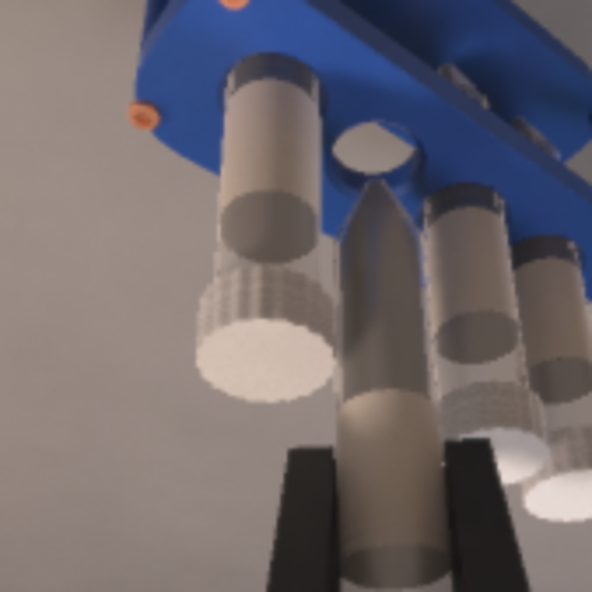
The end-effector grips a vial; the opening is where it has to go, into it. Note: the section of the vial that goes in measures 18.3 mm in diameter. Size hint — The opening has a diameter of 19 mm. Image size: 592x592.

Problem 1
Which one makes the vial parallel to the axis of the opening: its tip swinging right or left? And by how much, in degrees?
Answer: 0°

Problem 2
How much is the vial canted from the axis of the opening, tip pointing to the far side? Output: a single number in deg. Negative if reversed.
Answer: 0

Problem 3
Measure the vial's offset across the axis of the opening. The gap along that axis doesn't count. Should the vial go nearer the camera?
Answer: No
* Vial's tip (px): x=375, y=186
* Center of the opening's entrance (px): x=375, y=163
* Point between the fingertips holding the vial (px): x=390, y=478
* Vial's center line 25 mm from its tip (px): x=380, y=279
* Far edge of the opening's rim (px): x=377, y=197
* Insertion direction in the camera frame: [-0.03, -0.87, 0.49]
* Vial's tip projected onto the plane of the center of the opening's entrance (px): x=374, y=157
